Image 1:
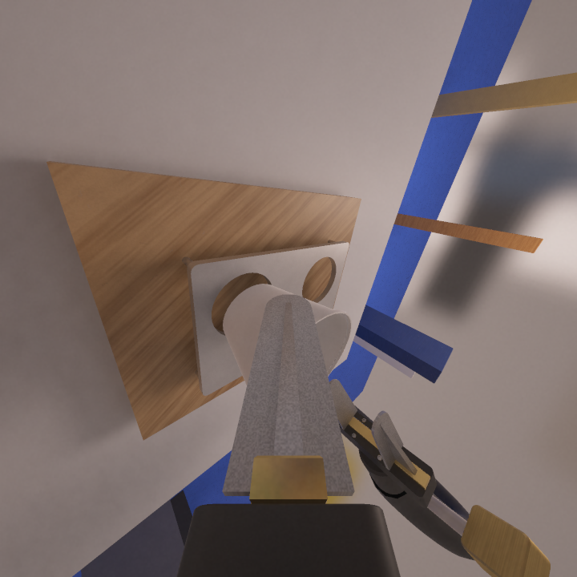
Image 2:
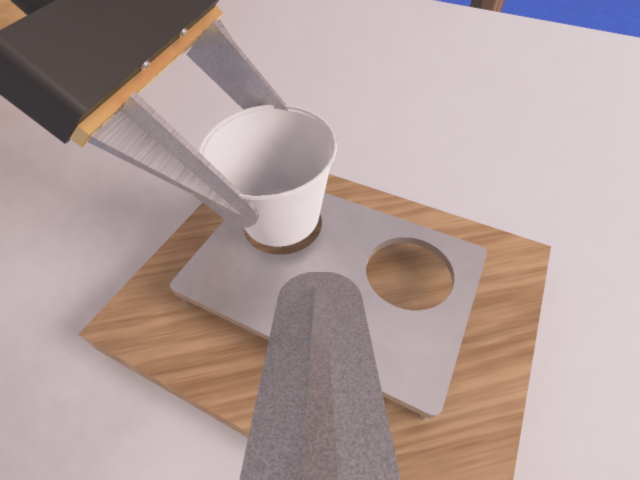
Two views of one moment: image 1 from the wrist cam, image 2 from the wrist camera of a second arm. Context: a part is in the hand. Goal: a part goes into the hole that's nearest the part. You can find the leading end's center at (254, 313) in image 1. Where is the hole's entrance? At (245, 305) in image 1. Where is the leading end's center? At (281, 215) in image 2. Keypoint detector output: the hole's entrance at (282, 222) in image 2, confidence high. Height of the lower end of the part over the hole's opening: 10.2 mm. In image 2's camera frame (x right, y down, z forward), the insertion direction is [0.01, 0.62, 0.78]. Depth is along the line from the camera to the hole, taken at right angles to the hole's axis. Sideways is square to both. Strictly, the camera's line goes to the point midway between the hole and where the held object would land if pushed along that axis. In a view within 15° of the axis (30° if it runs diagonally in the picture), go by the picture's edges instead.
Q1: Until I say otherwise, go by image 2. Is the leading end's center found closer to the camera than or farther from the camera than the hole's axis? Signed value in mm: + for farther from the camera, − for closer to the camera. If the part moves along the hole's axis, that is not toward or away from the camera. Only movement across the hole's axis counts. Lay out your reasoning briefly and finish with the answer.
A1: Image 2: leading end at (281, 215), hole at (282, 222)
Image 1: leading end at (254, 313), hole at (245, 305)
Let g be the gap along the axis, d the offset away from image 2's camera, and s the offset to the right in image 2
s ≈ -0.3 mm
In image 2 it looks 4.9 mm out along the axis: 0.66 g + 0.75 d = 4.9
In image 1 it looks 9.0 mm out along the axis: 0.71 g - 0.71 d + 0.07 s = 9.0
Solving: g = 10.2 mm, d = -2.5 mm
Answer: -2.5
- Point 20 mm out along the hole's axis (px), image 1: (260, 318)
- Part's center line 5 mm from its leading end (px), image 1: (258, 317)
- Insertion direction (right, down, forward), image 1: [-0.67, -0.40, 0.62]
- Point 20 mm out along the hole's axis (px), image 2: (280, 202)
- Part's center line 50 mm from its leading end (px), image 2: (269, 159)
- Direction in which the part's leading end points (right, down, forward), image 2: [0.05, 0.59, 0.81]
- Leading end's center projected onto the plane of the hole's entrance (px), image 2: (282, 225)
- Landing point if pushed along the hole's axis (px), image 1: (247, 307)
